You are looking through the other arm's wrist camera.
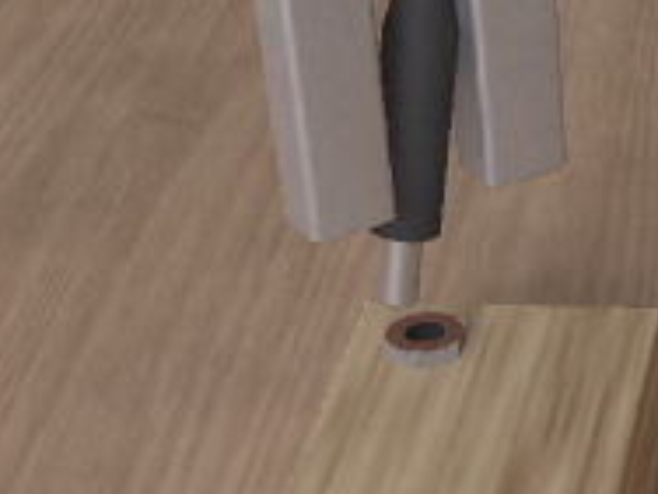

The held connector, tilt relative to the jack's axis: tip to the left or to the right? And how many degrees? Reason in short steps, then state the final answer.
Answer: Tip at (397, 303)
30 mm back along its center line: (415, 91)
If it were straight, that would be at (374, 98)
The difference has a component of 41.6 px to the right
At about 7.75 px/mm, that's 41.6 / 7.75 = 5.4 mm
Its upper end leans asin(5.4 / 30) = 10° that way, so its tip points to the left
=> Left, 10°

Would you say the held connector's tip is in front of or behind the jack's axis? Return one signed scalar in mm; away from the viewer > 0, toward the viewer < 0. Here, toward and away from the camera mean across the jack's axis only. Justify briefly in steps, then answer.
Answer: Tip at (397, 303), jack at (424, 332)
Gap along the axis ≈ 10.4 mm
Pushed straight in, it lands at (404, 369)
Its miss has a component of 35.3 px toward the viewer
Scale that way ≈ 3.57 px/mm
Offset = 35.3 / 3.57 = 9.9 mm
=> -9.9

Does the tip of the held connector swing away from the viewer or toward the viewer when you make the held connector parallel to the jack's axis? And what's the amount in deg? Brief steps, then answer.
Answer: If it were straight, the held connector would be seen about 61° from end-on
It's seen about 66° from end-on
Its upper end leans 66 - 61 = 5° away from the viewer, so its tip points toward the viewer
=> Away, 5°

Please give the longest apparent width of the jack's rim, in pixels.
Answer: 41 px

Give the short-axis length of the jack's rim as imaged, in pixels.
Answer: 20 px

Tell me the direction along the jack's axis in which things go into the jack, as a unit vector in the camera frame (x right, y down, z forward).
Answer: [0.07, 0.81, 0.58]

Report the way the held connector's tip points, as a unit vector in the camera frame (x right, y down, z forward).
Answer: [-0.10, 0.86, 0.50]
